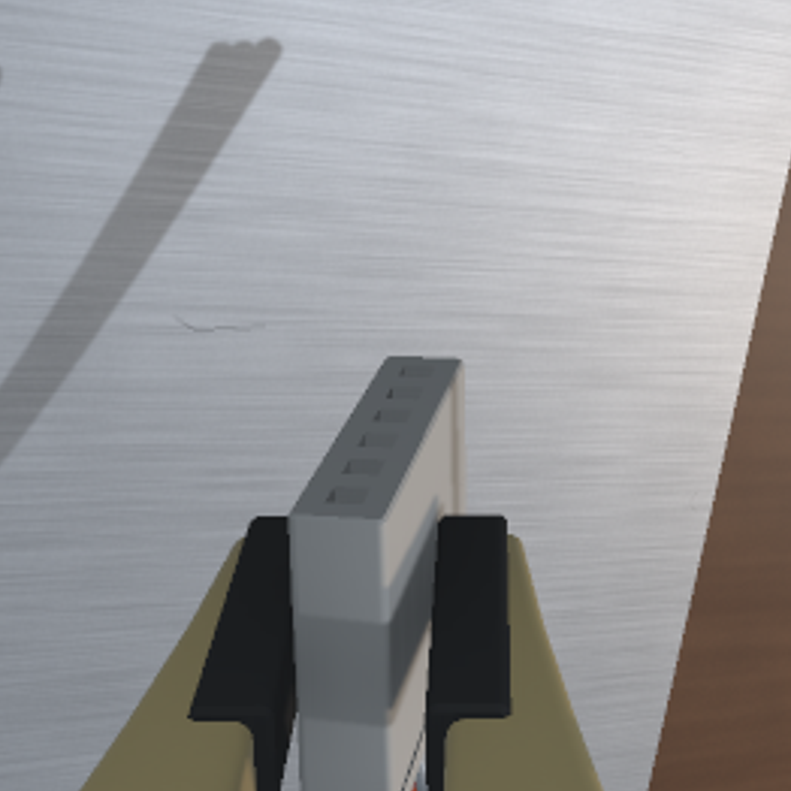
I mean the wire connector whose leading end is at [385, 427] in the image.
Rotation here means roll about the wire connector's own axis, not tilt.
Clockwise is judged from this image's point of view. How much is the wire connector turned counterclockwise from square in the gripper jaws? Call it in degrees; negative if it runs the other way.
-9
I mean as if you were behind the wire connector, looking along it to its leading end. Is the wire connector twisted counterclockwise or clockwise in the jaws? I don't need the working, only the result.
counterclockwise
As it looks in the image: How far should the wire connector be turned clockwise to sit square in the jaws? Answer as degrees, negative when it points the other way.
-9
